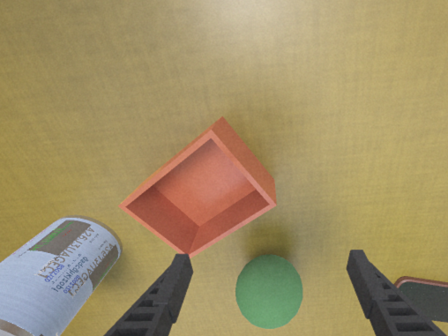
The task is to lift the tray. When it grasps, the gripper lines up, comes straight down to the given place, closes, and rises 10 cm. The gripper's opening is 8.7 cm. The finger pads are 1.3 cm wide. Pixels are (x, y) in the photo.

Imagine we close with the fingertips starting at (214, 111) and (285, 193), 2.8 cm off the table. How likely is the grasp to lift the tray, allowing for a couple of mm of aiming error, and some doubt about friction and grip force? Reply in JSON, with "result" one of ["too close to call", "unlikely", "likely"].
{"result": "too close to call"}
